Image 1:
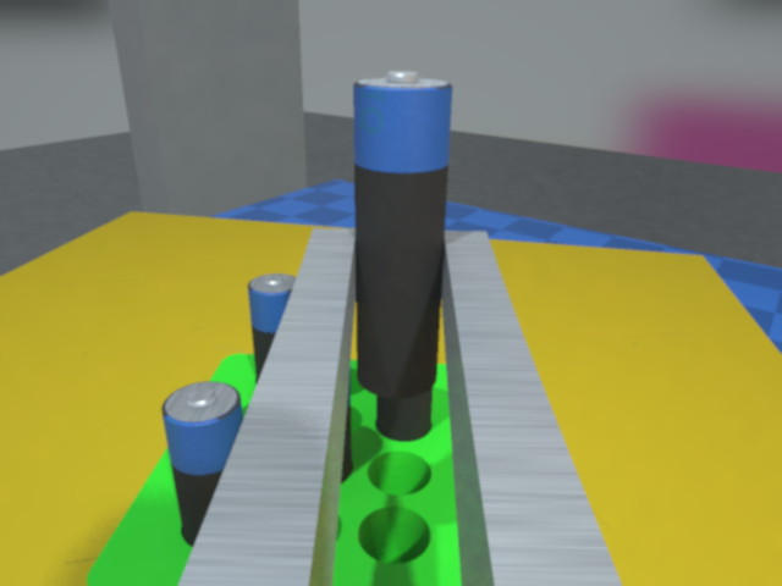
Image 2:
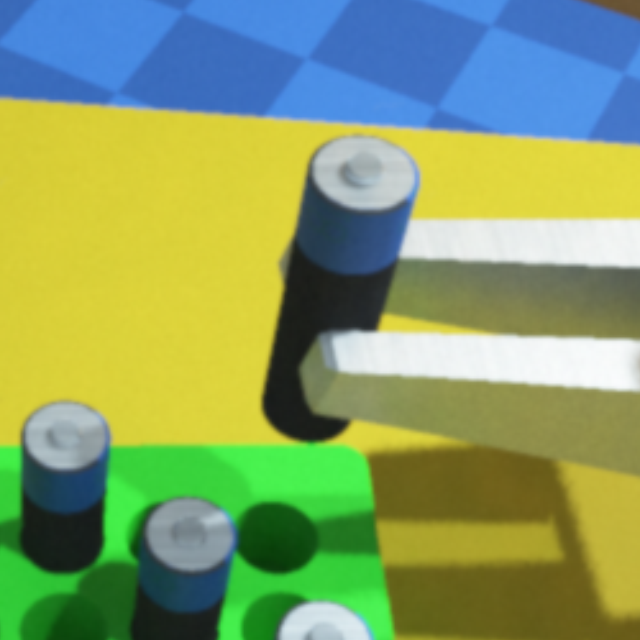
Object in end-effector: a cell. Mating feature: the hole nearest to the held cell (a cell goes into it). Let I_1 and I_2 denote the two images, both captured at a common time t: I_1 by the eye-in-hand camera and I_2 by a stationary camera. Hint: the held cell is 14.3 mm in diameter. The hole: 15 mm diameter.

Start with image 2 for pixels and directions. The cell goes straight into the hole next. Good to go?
Yes. It's lined up and straight, so slide it straight in.
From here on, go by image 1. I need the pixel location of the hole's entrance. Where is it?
(394, 533)
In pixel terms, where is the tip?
(396, 377)
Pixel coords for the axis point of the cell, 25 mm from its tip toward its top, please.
(399, 245)
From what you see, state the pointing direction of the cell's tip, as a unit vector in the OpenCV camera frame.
[-0.01, 0.91, 0.42]
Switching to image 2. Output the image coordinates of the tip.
(307, 407)
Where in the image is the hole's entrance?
(275, 537)
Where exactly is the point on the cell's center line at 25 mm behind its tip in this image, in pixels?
(332, 300)
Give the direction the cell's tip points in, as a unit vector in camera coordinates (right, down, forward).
[0.02, 0.56, 0.83]
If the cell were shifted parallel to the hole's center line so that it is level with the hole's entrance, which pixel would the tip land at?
(275, 538)
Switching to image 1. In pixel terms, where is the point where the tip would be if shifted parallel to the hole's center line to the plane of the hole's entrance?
(393, 533)
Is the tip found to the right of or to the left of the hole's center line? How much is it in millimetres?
0.3 mm left
